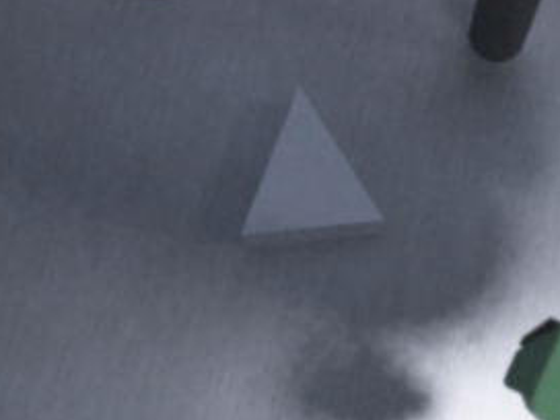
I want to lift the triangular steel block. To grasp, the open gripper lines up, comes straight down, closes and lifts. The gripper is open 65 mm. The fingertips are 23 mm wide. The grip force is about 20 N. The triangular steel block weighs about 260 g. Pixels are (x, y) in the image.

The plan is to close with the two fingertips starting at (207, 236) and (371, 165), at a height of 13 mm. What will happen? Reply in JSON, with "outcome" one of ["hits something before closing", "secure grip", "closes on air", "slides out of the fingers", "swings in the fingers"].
{"outcome": "secure grip"}
